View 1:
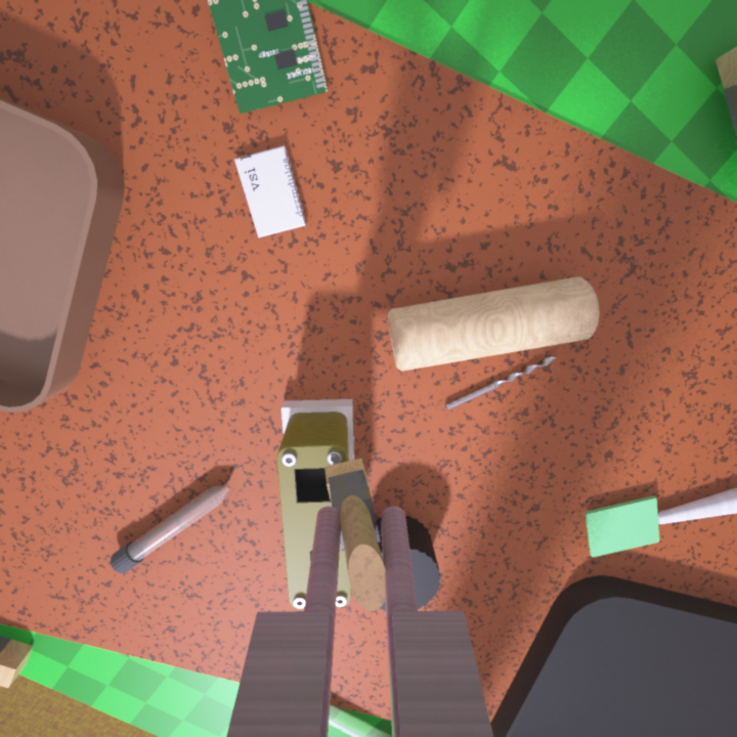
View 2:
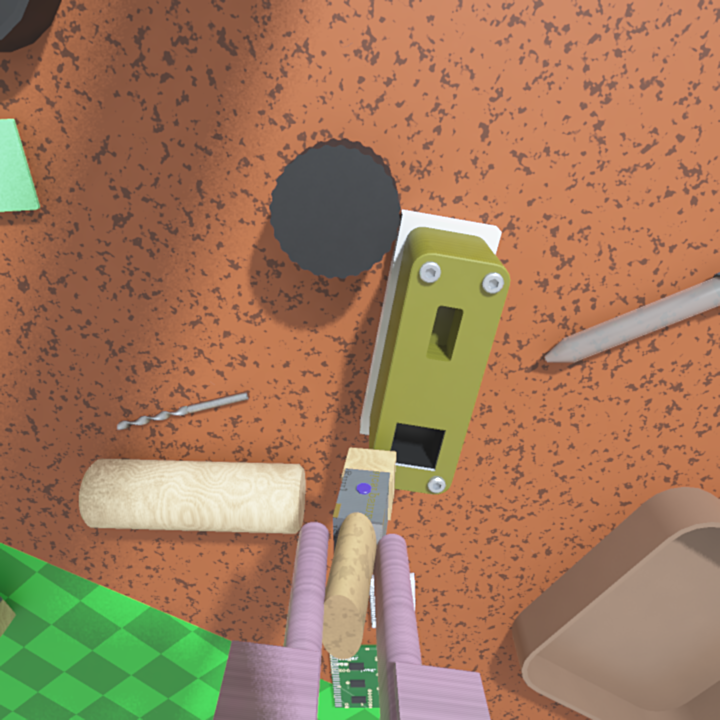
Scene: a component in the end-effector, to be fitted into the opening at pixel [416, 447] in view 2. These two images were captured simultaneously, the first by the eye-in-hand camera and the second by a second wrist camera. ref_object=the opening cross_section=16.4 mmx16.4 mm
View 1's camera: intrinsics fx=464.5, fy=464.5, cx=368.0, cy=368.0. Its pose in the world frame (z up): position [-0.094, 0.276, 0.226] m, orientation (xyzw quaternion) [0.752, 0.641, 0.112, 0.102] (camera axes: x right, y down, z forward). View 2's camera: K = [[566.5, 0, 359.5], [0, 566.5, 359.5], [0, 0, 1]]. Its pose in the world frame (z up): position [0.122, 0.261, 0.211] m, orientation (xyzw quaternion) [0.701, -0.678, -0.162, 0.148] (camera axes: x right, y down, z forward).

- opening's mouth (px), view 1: (314, 485)
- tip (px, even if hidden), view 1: (346, 478)
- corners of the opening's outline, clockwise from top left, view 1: (294, 469), (333, 468), (334, 501), (297, 502)
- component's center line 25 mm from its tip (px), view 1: (353, 509)
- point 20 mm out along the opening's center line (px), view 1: (311, 512)
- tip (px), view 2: (372, 467)
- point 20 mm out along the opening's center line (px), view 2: (420, 483)
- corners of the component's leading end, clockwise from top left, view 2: (350, 447), (395, 451), (393, 486), (351, 482)
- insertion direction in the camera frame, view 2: [0.03, -0.43, 0.90]
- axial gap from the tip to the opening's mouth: 6 mm
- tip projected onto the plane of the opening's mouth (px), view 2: (372, 456)
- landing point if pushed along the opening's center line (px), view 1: (346, 470)

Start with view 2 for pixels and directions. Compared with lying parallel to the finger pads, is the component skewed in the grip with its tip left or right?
right

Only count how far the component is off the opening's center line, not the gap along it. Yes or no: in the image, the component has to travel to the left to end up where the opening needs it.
No

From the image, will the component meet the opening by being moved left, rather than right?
No

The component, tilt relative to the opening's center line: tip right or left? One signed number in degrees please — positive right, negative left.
+7

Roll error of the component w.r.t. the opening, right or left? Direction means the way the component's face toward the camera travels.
left

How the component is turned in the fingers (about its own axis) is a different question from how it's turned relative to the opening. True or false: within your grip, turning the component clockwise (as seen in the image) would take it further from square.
False

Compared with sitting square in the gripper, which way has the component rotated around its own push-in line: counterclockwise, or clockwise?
It has rotated counterclockwise, by 11 degrees.

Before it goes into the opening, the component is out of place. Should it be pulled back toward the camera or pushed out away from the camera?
Pulled back

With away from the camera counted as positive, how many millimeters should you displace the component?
-3 mm

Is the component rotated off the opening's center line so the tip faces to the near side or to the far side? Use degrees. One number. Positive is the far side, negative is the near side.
-2

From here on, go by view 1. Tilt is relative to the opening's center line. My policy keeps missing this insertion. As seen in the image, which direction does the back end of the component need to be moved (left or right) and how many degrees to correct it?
Left, 6 degrees

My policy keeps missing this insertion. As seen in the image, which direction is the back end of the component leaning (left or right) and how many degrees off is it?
Right, 6 degrees
